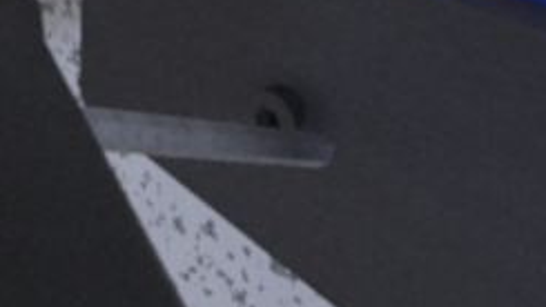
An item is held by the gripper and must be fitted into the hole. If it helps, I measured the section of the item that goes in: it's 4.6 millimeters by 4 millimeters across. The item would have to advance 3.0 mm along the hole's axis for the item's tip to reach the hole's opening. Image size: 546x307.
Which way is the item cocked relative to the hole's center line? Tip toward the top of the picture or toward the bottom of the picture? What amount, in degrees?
down, 16°
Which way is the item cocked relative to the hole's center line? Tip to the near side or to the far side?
far side
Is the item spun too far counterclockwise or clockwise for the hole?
Clockwise
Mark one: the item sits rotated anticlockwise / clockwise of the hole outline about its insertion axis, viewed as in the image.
clockwise
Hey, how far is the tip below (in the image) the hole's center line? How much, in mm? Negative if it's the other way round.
6
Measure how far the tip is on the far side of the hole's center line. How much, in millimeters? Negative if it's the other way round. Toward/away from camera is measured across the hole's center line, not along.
-11
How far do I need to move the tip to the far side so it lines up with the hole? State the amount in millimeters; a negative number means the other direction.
11
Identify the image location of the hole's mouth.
(266, 124)
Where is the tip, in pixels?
(320, 150)
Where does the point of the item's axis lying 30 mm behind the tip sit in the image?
(152, 134)
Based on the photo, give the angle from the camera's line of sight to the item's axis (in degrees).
35°
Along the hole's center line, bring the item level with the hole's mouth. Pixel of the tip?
(336, 144)
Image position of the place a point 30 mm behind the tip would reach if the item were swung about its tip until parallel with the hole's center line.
(136, 220)
